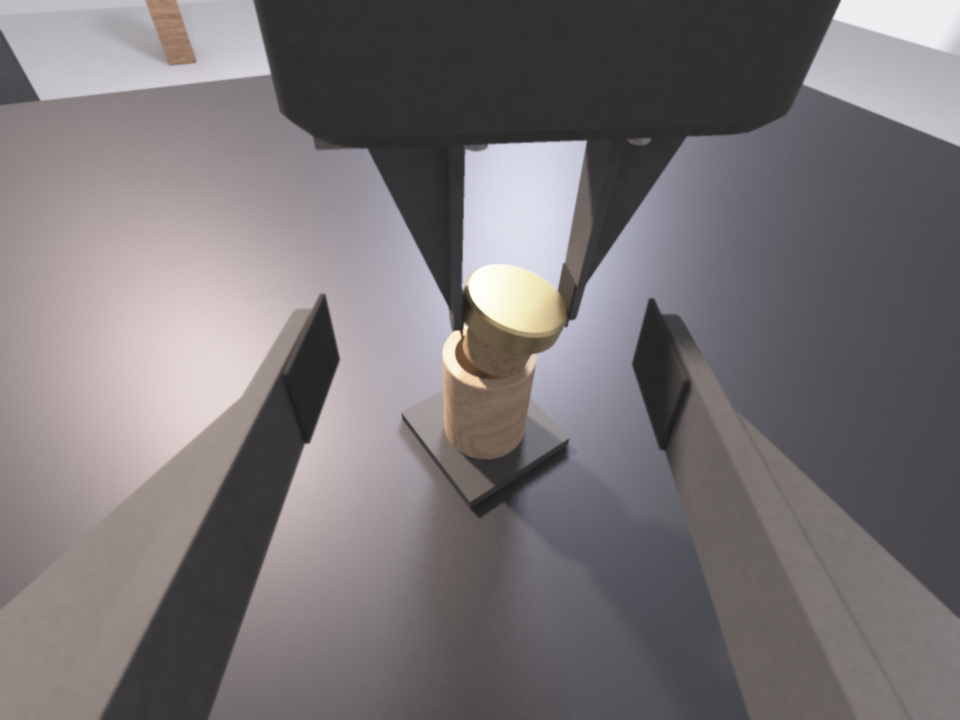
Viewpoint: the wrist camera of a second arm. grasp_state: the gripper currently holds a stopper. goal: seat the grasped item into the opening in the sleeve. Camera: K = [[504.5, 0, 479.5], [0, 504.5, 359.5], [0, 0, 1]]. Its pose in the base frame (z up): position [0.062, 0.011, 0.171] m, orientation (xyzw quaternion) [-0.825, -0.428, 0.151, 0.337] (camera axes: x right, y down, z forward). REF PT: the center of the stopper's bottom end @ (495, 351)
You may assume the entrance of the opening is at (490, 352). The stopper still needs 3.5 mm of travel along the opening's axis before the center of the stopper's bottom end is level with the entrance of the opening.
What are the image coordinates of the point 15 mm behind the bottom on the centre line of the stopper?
(508, 318)
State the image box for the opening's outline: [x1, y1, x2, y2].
[454, 328, 525, 379]
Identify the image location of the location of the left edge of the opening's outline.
(454, 349)
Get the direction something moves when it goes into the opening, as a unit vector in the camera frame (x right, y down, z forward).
[-0.04, 0.69, 0.73]
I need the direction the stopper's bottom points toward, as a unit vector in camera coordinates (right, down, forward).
[-0.27, 0.67, 0.69]
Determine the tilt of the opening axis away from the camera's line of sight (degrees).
44
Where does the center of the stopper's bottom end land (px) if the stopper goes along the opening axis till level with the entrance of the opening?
(494, 358)
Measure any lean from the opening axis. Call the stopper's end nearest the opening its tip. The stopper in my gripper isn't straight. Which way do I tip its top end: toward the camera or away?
Toward the camera.
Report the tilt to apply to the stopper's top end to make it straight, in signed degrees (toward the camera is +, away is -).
+2°
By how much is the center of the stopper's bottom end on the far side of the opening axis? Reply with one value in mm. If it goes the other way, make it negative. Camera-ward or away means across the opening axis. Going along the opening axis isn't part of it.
-2.7
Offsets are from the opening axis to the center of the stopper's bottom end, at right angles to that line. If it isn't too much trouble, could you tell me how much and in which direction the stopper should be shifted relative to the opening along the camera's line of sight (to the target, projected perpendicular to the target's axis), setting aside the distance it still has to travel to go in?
2.7 mm away from the camera
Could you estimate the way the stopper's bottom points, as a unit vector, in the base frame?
[-0.12, -0.20, -0.97]
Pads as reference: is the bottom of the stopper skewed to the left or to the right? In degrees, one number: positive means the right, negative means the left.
-14
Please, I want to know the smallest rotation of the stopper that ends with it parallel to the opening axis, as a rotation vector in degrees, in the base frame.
[12, -7, 0]
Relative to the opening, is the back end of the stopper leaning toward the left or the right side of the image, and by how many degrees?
Toward the right side, 13 degrees
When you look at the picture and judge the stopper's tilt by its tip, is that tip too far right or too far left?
The tip is too far left.
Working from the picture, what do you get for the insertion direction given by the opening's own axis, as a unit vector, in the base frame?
[0.00, 0.00, -1.00]
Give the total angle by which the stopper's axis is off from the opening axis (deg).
14
